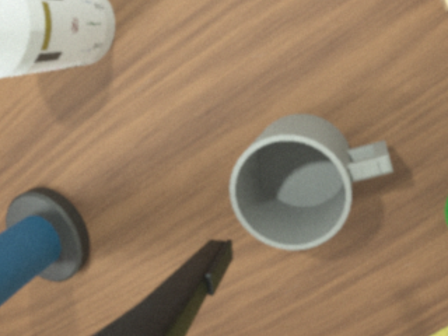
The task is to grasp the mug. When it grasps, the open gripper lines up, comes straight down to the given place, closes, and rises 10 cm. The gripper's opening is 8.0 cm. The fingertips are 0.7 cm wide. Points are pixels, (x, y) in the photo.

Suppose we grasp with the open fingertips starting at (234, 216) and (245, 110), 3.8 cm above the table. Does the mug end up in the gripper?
No.
